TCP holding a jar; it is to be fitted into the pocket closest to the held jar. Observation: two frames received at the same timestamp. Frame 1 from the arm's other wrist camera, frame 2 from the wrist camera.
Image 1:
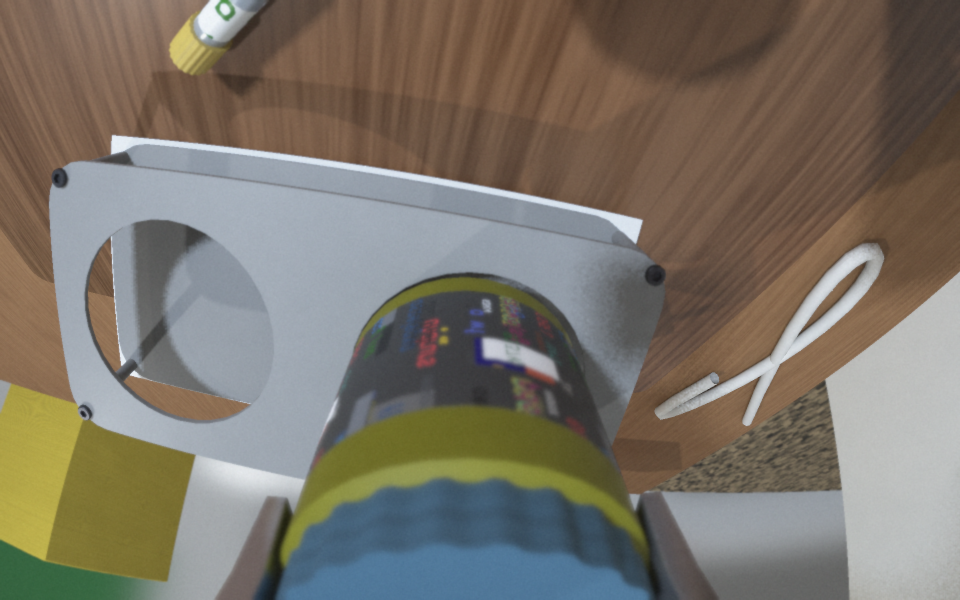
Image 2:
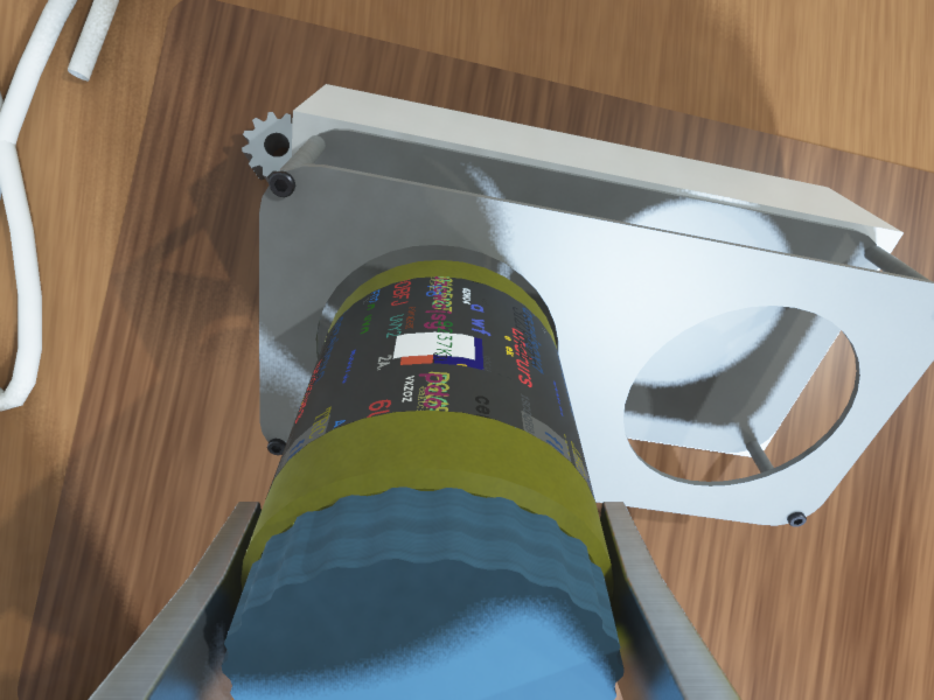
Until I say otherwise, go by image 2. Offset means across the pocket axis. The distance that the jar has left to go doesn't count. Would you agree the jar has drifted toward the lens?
No
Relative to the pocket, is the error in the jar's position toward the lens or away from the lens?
Away from the lens
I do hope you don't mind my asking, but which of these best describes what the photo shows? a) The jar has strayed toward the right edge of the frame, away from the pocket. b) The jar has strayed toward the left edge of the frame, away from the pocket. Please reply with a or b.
a
